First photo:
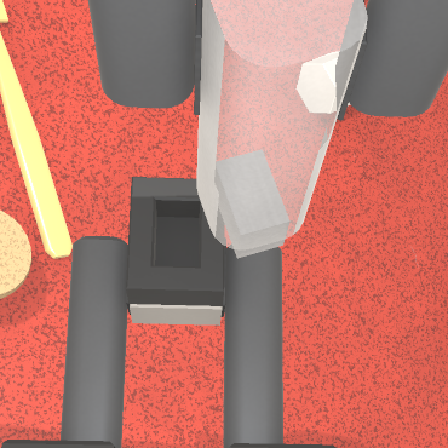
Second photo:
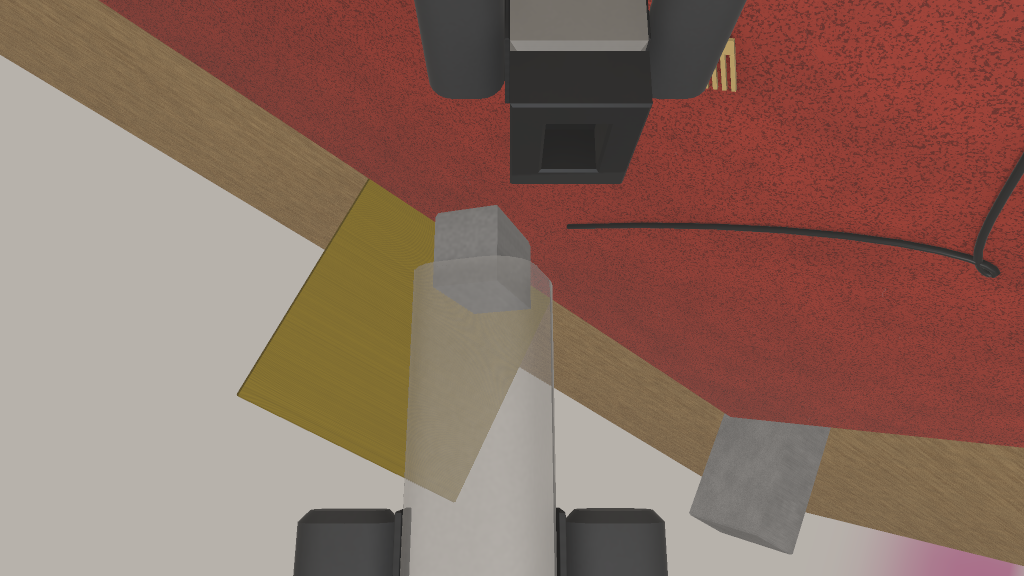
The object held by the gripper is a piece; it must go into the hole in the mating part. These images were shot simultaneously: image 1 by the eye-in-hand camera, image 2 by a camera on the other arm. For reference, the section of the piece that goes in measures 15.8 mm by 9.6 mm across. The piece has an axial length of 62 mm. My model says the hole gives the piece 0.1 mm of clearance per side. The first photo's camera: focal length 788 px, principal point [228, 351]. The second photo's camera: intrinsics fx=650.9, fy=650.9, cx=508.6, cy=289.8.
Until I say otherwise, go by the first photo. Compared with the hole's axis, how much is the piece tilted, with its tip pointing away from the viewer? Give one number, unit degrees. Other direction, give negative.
1

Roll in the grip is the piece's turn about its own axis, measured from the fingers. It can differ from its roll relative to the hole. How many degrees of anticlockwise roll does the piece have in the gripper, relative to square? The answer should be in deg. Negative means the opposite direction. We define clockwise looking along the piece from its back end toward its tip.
19

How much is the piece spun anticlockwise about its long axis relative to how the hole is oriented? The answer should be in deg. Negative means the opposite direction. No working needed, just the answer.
19

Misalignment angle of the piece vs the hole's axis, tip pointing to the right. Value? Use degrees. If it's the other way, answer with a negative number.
0

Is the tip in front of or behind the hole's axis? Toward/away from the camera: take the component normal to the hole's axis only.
in front

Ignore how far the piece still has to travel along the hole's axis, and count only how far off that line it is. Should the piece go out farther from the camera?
Yes

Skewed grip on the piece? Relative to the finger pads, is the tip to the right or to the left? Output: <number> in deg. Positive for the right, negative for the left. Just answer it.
0

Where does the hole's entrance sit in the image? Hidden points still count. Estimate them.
[176, 231]

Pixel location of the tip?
[247, 219]

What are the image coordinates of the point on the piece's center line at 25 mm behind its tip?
[258, 152]

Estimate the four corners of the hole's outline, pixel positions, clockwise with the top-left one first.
[155, 198], [199, 200], [198, 265], [153, 264]

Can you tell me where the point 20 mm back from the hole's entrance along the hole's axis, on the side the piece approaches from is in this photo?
[175, 185]

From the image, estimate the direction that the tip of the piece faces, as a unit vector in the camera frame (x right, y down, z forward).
[-0.05, 0.29, 0.96]

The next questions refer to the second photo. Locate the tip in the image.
[485, 227]

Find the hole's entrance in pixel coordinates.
[572, 150]

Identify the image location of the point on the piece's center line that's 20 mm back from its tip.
[483, 355]

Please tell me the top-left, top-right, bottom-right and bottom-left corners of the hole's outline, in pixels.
[546, 125], [609, 125], [596, 171], [541, 171]

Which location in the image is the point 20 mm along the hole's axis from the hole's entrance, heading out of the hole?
[576, 263]

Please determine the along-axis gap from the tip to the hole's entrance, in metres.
0.0157

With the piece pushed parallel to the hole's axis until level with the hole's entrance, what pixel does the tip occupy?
[486, 136]

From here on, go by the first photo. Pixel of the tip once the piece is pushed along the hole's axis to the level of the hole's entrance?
[241, 252]

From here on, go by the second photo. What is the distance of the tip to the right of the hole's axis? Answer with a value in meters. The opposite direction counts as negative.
-0.0142

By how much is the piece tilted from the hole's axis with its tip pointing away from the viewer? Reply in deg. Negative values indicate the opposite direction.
1
